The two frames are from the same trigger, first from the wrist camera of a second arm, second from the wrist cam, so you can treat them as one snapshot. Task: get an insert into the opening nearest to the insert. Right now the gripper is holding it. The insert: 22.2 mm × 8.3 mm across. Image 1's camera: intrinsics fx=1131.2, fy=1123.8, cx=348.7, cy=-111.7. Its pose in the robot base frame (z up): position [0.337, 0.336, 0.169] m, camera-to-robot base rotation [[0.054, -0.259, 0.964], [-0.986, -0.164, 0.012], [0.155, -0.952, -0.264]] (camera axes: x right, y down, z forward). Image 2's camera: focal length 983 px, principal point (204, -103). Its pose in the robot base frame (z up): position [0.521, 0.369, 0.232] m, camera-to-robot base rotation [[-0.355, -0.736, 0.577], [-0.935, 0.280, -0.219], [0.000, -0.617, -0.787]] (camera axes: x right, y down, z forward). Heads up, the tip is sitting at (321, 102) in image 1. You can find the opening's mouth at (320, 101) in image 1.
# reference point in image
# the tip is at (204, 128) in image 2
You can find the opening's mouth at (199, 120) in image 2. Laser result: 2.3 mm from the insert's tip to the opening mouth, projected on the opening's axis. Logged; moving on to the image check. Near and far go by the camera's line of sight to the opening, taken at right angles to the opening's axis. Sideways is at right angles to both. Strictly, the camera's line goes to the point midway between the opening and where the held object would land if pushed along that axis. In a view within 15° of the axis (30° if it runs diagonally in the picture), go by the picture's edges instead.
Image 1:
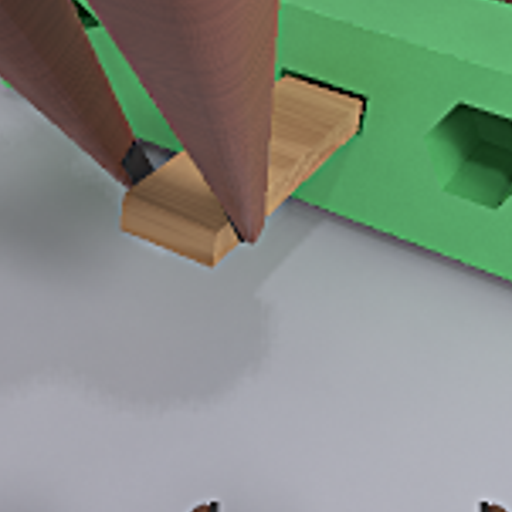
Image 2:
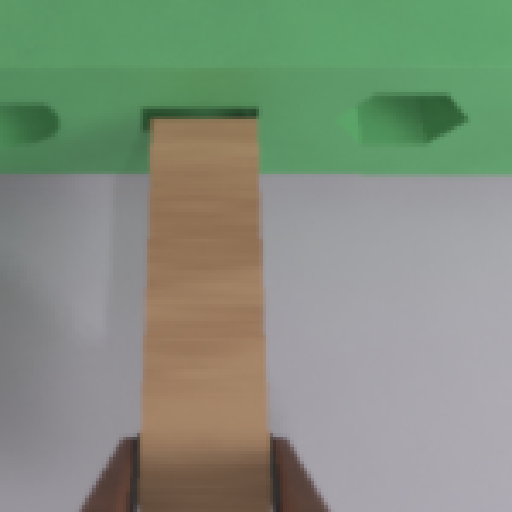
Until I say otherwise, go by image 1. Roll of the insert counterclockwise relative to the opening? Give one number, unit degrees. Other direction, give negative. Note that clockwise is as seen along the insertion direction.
0
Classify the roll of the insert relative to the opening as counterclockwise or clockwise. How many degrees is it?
0°
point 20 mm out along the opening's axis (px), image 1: (285, 130)
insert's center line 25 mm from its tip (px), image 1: (277, 139)
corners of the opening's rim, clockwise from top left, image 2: (139, 108), (259, 108), (257, 131), (142, 131)
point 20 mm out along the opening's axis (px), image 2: (198, 211)
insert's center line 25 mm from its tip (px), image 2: (204, 245)
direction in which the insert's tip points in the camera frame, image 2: [0.00, -0.79, 0.62]
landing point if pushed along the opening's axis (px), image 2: (204, 118)
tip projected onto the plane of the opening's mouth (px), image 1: (325, 99)
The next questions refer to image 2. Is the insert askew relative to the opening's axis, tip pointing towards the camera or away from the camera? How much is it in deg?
0°
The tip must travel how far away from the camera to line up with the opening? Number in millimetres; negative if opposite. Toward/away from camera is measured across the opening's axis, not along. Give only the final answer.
1
